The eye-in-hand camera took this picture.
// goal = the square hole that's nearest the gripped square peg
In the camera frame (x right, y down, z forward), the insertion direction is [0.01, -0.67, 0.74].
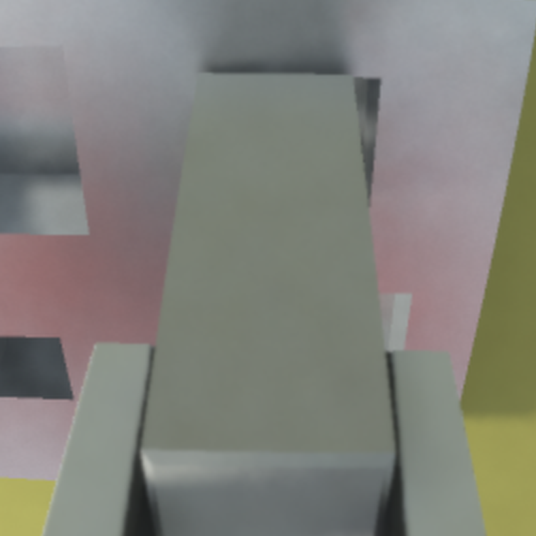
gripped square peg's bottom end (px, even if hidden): (274, 135)
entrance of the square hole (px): (292, 147)
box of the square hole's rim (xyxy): [207, 74, 381, 215]
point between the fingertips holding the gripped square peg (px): (271, 384)
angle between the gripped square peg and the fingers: 1 degree
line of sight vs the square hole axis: 33 degrees
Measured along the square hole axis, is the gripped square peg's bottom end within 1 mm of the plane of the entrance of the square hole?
yes
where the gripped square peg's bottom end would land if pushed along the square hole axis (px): (274, 134)
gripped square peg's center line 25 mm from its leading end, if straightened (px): (271, 213)
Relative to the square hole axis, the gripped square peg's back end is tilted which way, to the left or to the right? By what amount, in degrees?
0 degrees
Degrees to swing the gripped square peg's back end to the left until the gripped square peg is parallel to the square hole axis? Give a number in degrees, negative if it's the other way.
0
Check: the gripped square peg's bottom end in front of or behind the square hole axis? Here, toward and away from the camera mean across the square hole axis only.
in front
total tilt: 1 degree
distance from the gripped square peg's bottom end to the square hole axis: 4.7 mm
